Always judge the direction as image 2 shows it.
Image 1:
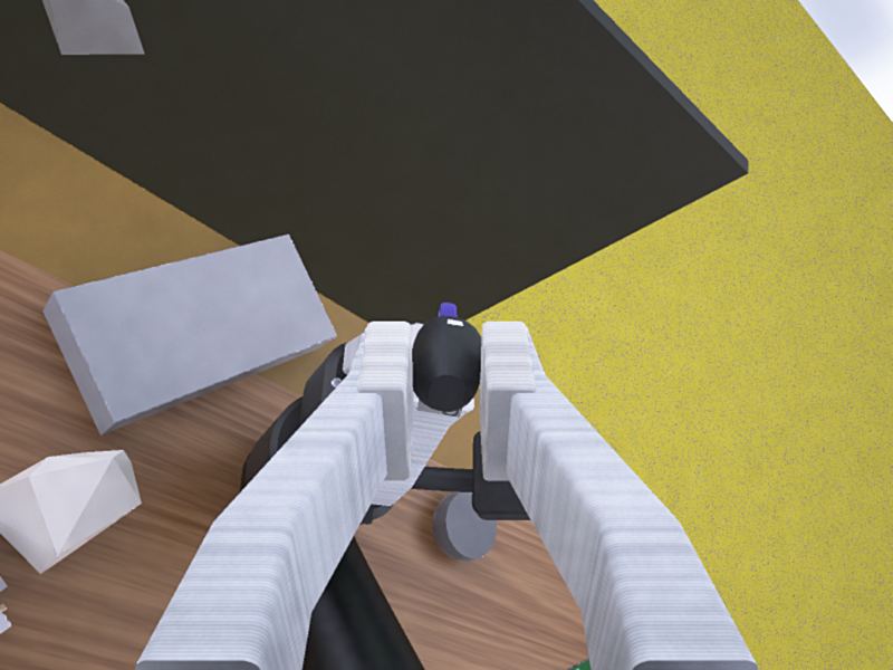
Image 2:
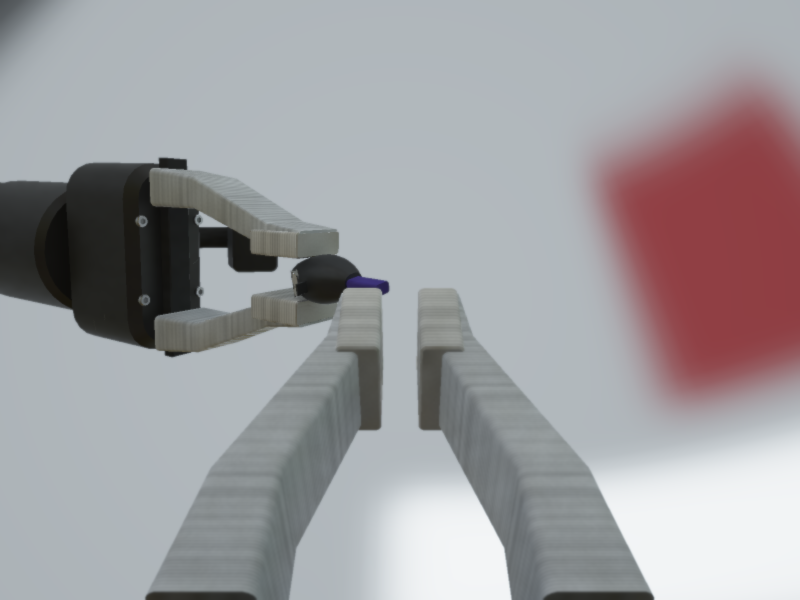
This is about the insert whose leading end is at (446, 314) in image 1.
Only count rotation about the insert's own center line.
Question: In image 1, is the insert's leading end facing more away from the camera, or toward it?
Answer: away
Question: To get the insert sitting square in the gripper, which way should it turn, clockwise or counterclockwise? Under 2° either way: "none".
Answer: clockwise
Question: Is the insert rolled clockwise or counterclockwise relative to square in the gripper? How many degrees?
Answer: counterclockwise, 11°
